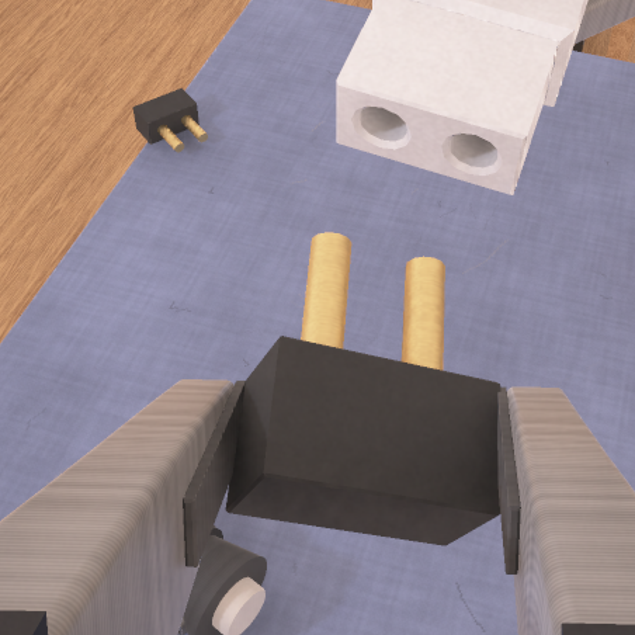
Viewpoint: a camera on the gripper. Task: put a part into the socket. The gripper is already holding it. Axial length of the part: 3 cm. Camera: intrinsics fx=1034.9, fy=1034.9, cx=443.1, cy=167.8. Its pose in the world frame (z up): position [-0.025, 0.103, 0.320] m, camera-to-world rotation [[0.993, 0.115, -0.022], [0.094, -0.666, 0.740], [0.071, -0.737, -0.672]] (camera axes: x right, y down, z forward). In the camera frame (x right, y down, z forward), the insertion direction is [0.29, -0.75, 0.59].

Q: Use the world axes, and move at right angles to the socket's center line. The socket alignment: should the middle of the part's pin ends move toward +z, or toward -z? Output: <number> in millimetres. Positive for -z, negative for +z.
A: -2.1

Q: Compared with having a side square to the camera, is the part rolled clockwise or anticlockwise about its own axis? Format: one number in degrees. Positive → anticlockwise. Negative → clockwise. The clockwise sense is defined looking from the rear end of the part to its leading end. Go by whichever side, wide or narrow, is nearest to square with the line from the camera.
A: -21
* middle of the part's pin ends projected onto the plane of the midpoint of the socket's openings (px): (421, 151)

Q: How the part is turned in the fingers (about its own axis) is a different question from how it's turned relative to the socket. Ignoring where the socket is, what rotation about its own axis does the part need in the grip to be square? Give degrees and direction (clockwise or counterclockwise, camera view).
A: 25° counterclockwise
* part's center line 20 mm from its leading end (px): (369, 416)

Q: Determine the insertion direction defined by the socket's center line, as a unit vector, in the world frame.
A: [0.19, 0.97, 0.18]

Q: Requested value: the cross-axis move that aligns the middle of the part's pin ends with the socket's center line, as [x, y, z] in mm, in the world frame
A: [0.5, -0.5, 2.1]

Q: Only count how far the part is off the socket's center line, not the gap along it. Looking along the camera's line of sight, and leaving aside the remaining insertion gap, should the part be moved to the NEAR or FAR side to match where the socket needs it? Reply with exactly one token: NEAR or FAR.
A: NEAR

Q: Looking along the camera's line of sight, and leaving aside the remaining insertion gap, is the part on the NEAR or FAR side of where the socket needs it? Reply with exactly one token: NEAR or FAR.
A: FAR

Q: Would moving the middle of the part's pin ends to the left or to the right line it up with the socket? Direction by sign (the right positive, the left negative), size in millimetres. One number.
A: 0.0
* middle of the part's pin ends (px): (379, 255)

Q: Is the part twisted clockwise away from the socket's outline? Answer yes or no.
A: Yes

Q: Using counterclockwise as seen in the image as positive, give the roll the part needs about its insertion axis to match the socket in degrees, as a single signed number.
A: 21

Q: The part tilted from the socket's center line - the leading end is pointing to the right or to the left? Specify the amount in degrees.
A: 16 degrees left

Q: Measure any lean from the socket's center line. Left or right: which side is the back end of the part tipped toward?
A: Right
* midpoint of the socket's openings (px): (426, 141)

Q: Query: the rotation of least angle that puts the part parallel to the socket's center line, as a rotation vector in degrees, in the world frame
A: [-2, 3, -16]
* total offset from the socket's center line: 2.2 mm
